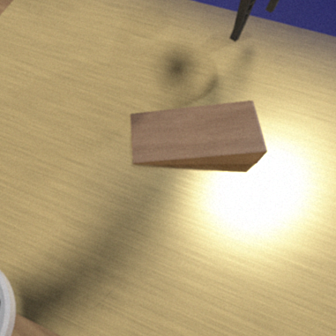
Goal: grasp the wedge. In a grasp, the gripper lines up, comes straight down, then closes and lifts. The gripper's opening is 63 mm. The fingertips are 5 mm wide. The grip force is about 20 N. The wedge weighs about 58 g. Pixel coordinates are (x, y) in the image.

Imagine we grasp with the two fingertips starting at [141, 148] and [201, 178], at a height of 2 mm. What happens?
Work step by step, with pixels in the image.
Way in: a finger hits the wedge at [142, 144].
Answer: A finger hits the wedge on the way in.
